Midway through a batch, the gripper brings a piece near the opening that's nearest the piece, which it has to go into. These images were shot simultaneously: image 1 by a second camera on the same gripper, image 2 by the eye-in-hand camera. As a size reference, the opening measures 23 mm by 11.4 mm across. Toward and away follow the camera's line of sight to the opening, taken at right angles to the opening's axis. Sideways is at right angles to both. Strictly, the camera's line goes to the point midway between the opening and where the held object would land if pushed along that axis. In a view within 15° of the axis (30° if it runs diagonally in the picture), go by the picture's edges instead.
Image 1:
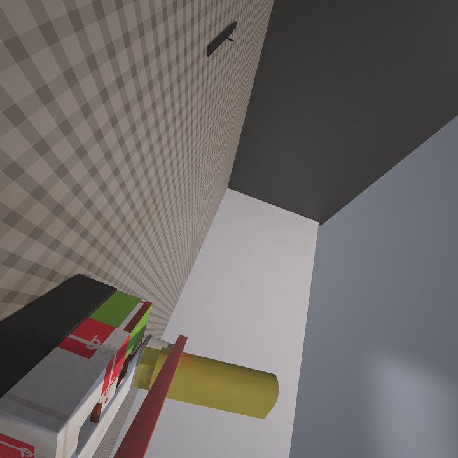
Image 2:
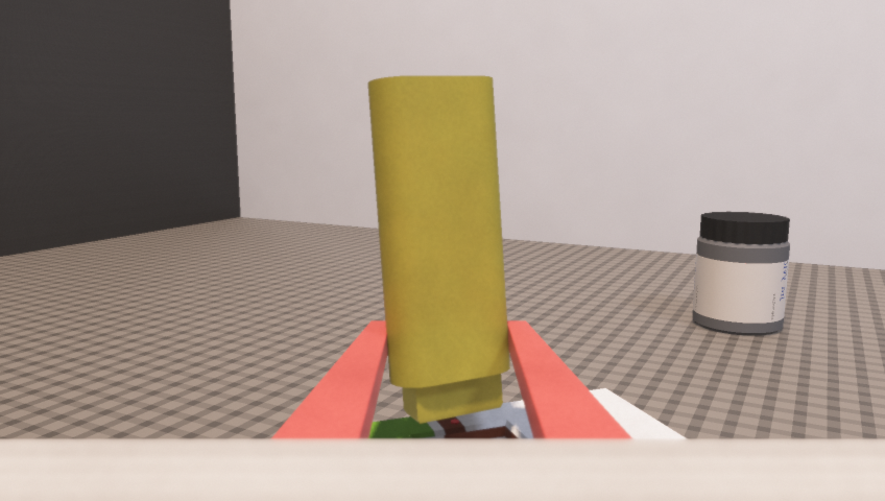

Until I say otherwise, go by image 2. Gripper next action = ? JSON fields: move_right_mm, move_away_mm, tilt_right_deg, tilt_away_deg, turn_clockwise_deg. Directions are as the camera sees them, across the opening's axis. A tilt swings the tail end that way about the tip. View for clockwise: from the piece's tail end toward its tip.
{"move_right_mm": 3.7, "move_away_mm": -0.8, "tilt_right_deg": 4, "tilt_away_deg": -5, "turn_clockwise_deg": 3}

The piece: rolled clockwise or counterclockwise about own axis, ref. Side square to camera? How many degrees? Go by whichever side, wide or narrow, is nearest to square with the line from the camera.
23 deg counterclockwise

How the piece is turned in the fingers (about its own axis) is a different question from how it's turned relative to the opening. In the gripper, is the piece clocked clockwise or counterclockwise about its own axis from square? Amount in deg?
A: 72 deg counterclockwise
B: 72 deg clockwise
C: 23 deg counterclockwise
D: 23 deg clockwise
C

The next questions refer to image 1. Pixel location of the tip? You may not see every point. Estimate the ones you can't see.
[139, 366]

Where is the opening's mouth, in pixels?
[125, 369]

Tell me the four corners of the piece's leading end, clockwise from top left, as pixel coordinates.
[145, 347], [140, 369], [133, 386], [138, 363]

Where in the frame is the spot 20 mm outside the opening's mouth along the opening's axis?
[160, 383]

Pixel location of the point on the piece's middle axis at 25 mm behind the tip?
[184, 377]

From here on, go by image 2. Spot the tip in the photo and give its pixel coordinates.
[453, 410]

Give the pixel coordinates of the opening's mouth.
[469, 438]

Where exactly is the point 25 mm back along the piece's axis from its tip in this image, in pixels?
[446, 302]

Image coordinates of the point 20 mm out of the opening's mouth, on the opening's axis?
[470, 354]

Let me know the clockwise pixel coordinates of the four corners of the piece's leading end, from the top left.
[406, 413], [483, 398], [500, 407], [420, 423]

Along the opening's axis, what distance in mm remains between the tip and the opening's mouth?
6.5 mm

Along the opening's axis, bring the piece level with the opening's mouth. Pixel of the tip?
[453, 436]

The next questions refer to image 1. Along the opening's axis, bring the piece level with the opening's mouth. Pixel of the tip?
[128, 362]

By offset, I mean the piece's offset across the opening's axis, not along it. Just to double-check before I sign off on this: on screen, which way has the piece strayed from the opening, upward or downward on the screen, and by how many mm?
Upward, 3.4 mm

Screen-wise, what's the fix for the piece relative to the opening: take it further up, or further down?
Take it further down on the screen.
